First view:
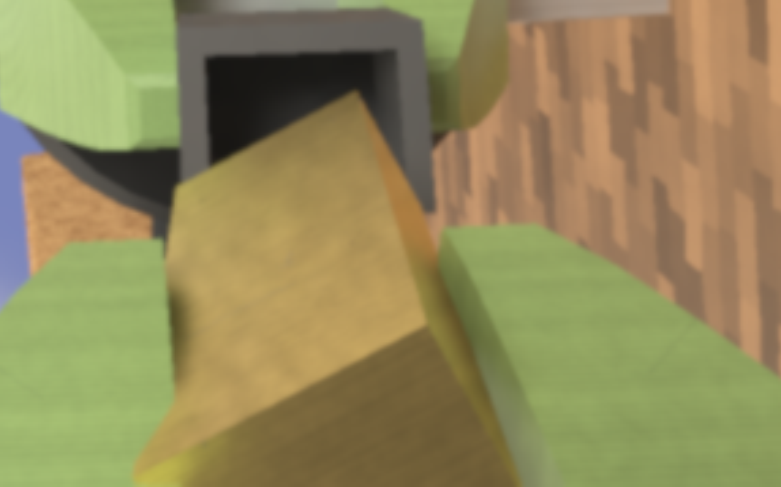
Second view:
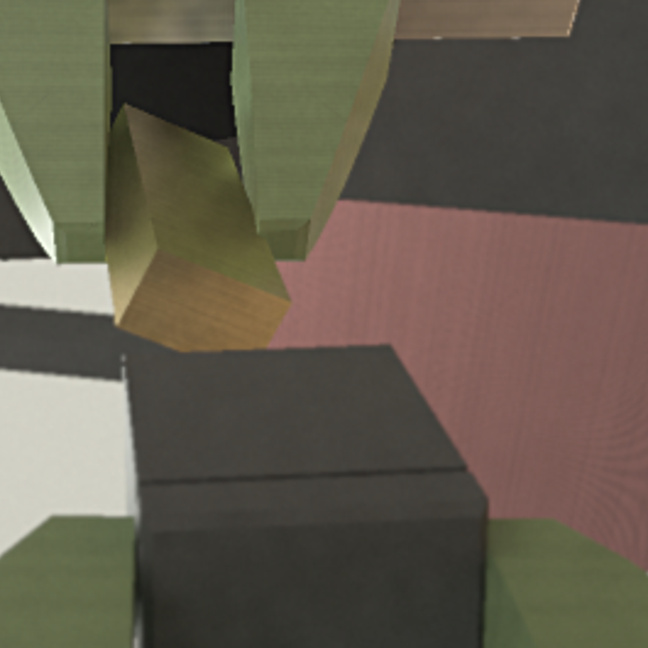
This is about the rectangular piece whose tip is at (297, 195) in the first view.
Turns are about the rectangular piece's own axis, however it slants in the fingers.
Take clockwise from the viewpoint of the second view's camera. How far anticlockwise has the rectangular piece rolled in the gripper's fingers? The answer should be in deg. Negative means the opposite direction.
-27

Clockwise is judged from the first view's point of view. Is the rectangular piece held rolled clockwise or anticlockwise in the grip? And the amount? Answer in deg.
27° anticlockwise

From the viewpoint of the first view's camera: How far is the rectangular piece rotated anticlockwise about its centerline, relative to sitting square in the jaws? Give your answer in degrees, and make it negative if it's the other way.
27

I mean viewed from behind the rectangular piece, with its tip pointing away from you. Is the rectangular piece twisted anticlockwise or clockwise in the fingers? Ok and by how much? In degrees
27° anticlockwise
